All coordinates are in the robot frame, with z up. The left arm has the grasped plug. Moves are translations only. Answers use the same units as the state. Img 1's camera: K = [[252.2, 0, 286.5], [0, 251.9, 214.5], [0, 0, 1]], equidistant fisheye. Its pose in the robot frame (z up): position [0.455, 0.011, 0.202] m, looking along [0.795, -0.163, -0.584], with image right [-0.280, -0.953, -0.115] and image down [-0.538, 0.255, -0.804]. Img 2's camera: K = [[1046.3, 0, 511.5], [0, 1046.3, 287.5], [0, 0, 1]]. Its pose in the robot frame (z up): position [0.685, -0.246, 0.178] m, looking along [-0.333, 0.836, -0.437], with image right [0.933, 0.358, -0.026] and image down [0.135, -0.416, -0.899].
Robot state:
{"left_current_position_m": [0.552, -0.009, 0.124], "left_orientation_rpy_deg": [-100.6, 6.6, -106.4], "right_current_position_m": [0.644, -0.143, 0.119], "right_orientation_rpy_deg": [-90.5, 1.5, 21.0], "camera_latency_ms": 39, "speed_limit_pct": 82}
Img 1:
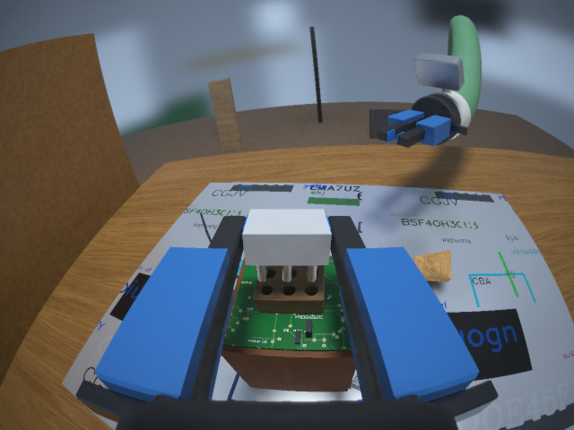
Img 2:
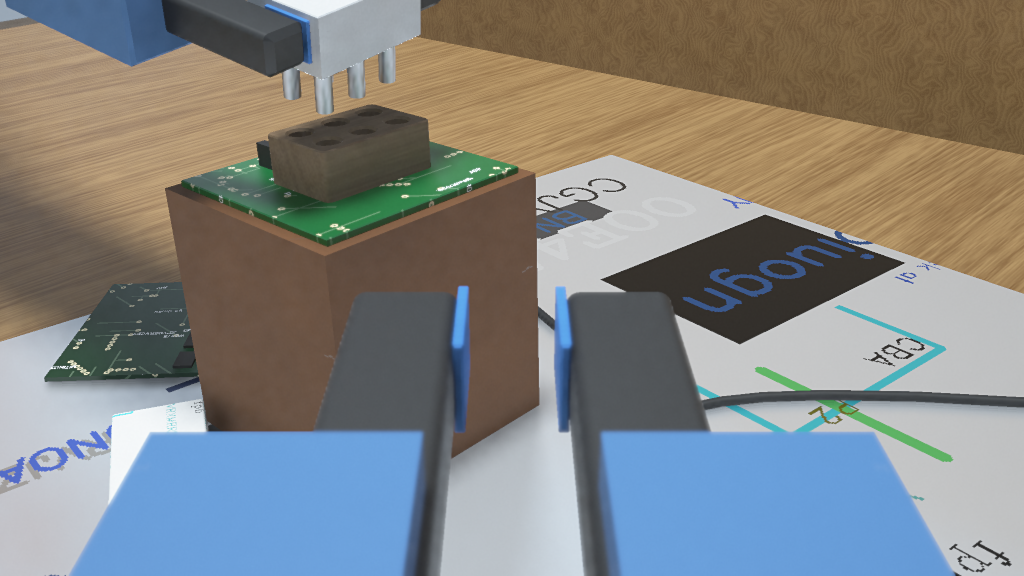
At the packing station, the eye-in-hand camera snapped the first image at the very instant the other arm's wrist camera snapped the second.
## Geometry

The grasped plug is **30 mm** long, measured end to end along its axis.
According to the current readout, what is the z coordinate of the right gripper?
0.119 m
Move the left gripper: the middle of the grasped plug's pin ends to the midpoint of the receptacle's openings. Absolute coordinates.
[0.554, -0.010, 0.114]
